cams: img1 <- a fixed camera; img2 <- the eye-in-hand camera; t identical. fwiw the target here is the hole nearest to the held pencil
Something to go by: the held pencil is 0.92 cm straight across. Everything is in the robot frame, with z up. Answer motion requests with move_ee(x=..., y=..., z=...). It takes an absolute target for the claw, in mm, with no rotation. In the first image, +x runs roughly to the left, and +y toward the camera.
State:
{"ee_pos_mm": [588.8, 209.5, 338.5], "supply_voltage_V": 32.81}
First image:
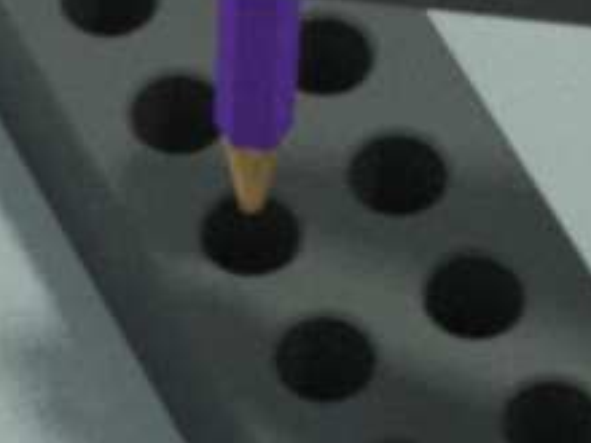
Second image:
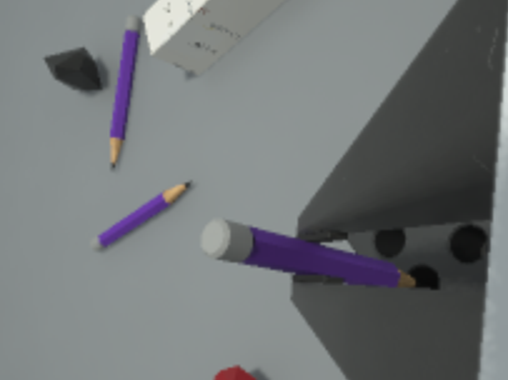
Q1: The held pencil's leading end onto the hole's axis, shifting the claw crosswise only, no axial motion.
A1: move_ee(x=588.7, y=209.3, z=338.5)

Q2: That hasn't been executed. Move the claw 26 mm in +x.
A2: move_ee(x=614.8, y=209.5, z=338.5)
